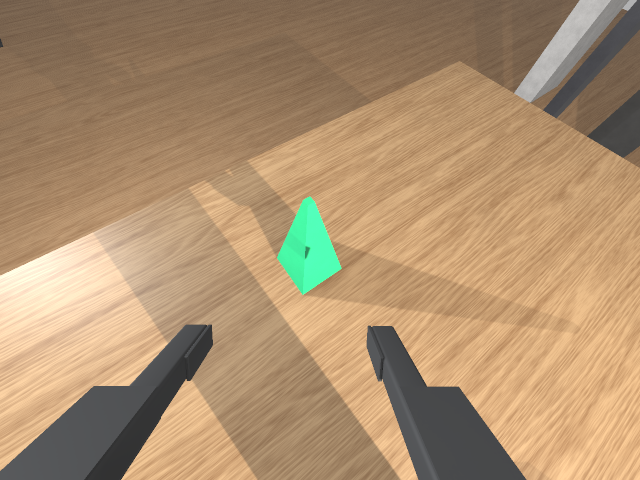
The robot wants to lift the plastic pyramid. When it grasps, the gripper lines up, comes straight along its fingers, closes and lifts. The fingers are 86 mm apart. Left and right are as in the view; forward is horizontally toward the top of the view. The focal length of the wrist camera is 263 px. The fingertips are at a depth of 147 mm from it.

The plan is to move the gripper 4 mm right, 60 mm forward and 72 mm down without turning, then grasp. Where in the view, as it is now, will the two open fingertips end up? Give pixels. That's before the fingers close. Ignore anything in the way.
(256, 277) and (350, 278)

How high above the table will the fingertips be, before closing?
25 mm

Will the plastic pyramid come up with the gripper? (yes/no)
no
